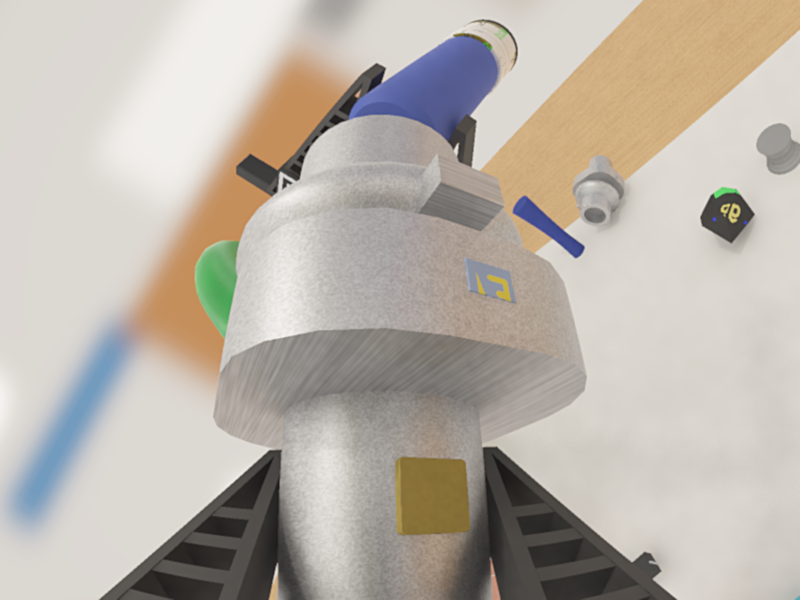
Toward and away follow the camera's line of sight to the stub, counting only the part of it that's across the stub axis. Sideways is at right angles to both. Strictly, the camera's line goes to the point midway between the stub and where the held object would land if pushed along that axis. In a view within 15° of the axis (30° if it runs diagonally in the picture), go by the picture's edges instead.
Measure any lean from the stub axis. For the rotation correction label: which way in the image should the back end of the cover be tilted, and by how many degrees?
Left, 26°
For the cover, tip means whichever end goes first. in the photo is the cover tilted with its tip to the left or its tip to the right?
left
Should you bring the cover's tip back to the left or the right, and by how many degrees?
The right, 26°
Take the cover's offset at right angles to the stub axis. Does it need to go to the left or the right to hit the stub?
left
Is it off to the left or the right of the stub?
right
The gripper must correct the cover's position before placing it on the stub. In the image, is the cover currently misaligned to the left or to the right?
To the right
